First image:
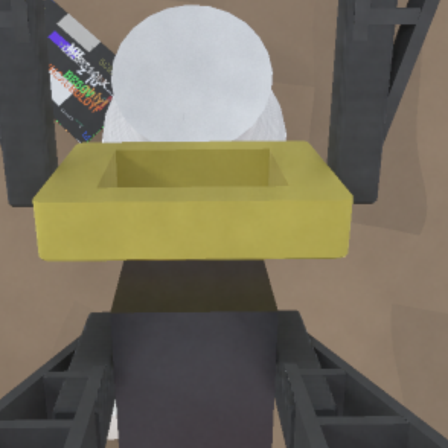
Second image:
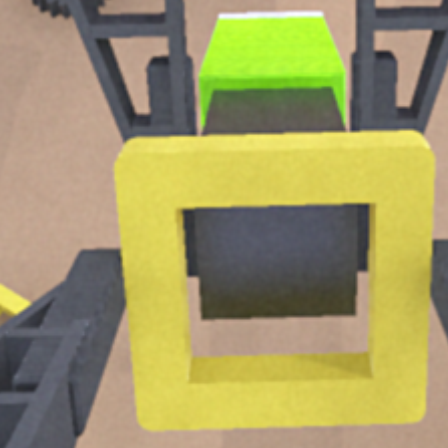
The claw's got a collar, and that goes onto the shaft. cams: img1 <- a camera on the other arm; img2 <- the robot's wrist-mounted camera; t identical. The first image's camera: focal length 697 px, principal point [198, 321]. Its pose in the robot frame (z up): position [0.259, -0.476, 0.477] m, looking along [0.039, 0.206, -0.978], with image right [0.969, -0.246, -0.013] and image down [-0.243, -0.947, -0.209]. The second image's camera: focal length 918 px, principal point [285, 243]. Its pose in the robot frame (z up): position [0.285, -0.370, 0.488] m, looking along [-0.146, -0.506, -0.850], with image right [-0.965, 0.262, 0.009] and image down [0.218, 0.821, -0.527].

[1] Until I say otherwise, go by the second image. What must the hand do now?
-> It's lined up and straight, so guide it straight on.

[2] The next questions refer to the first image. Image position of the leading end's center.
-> [193, 216]

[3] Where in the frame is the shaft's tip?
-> [193, 281]

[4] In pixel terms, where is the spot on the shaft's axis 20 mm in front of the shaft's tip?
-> [192, 164]

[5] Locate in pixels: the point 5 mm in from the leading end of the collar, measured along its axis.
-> [192, 186]

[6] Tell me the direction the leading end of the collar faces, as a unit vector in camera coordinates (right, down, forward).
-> [0.01, 0.91, 0.42]

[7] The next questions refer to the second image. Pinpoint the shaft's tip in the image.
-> [276, 245]

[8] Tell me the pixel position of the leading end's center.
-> [277, 273]

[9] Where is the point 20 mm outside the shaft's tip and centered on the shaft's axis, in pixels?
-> [278, 297]

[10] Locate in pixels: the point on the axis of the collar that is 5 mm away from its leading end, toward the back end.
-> [278, 287]

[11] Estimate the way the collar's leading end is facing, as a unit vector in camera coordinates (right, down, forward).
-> [-0.02, -0.36, 0.93]

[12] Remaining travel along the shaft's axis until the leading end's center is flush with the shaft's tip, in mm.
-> 11.4 mm

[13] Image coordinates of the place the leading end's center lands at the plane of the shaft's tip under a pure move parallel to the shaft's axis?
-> [276, 245]

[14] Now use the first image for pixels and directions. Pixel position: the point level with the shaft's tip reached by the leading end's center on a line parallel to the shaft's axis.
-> [193, 281]

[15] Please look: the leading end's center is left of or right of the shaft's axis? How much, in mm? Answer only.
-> 0.0 mm
